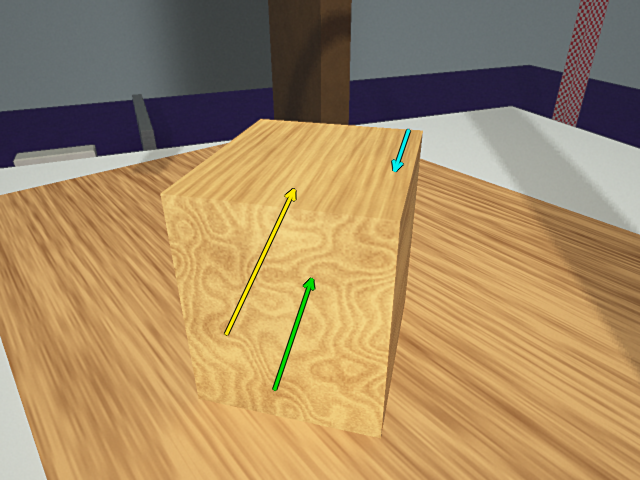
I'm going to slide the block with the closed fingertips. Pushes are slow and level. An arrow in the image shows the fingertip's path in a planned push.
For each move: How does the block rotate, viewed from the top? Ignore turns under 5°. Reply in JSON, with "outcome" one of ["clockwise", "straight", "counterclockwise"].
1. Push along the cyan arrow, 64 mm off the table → {"outcome": "clockwise"}
